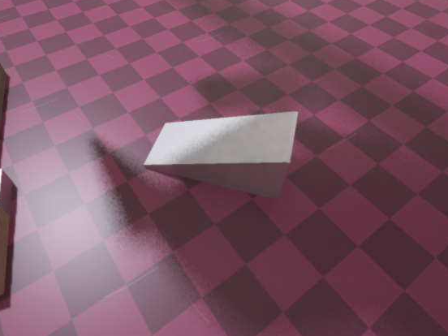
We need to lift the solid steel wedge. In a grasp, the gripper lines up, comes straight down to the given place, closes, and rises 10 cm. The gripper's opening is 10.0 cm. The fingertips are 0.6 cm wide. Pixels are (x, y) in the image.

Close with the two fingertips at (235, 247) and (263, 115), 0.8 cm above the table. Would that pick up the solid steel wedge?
Yes.
